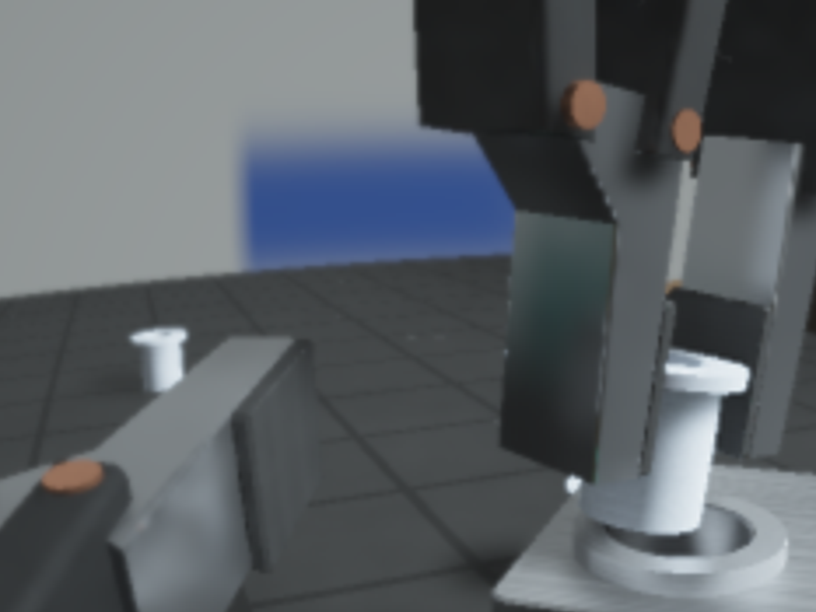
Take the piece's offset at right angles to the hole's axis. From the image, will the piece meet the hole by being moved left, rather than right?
No
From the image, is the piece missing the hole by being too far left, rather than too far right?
Yes
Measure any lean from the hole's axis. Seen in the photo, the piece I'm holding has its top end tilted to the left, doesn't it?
No
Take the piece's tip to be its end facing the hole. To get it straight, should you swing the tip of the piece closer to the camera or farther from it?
farther
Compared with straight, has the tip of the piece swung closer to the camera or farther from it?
closer
